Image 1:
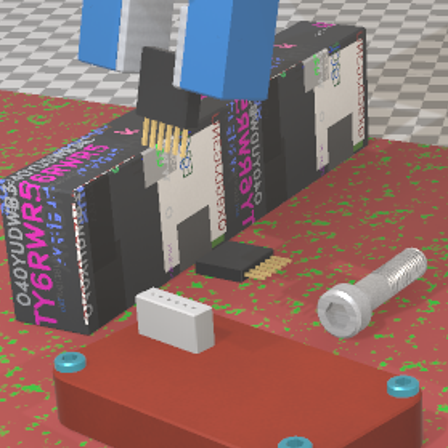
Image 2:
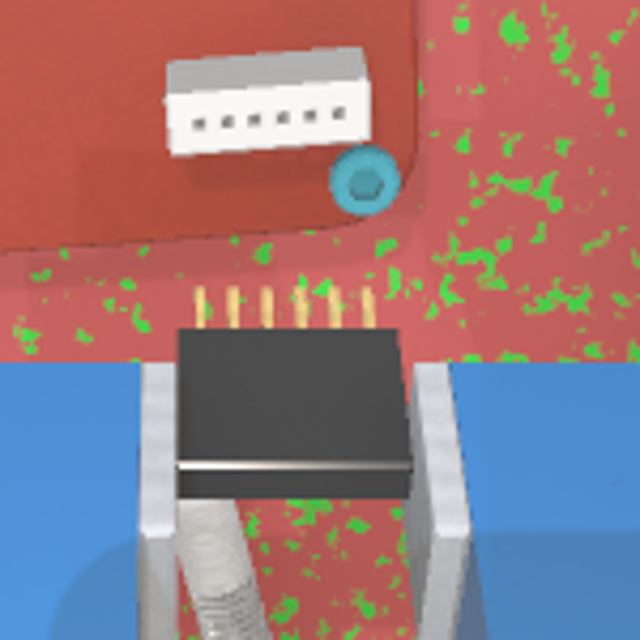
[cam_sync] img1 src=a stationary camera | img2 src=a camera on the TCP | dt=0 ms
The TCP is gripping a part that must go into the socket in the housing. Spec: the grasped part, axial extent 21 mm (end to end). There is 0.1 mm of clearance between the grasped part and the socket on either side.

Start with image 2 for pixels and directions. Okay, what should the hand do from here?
Tilt the part's tail end 14 deg to the near side, pivoting on its tip. Turn it 5 deg counterclockwise, as seen from its tail end. Shift the part 0.7 mm to the near side. Then slide it straight in.
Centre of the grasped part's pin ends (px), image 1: (163, 150)
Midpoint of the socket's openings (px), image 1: (173, 300)
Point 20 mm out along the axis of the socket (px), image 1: (166, 215)
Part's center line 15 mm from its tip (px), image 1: (170, 80)
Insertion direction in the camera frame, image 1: [0.04, 0.87, 0.49]
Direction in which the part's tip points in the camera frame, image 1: [-0.13, 0.94, 0.32]
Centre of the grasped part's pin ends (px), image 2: (283, 291)
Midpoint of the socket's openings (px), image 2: (269, 119)
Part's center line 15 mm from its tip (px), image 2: (291, 427)
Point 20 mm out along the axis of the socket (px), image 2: (275, 207)
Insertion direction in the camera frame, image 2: [0.01, -0.52, 0.85]
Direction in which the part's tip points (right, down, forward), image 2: [0.00, -0.71, 0.70]
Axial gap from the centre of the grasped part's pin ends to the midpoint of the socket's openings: 34.5 mm
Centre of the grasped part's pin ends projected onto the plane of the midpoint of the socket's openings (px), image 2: (270, 127)
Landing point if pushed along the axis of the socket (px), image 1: (175, 299)
